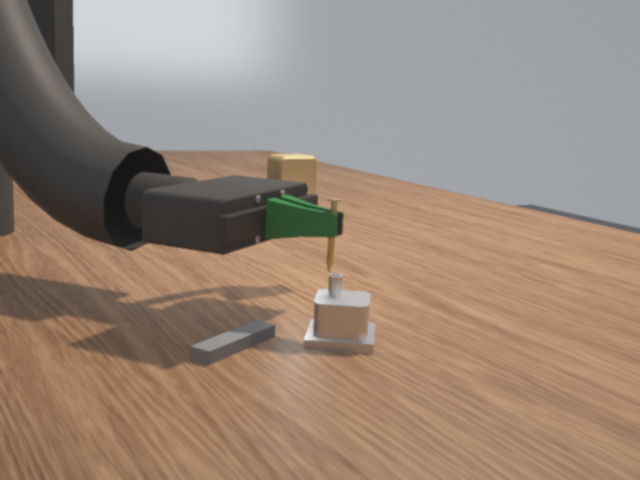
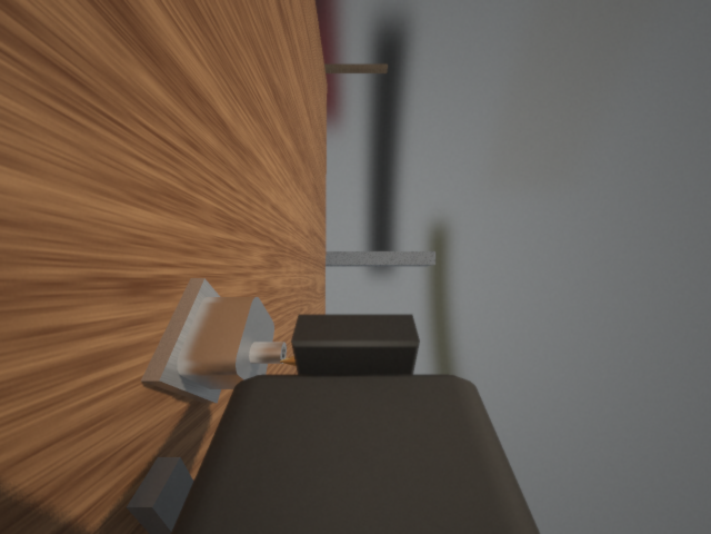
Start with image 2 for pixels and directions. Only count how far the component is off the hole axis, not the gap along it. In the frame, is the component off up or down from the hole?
down
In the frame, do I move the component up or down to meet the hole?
up
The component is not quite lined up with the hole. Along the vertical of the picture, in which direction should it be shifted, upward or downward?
Upward
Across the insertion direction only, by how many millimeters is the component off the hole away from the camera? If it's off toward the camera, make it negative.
-5.3 mm
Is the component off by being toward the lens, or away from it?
Toward the lens, 5.3 mm.
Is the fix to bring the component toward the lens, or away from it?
Away from the lens, 5.3 mm.
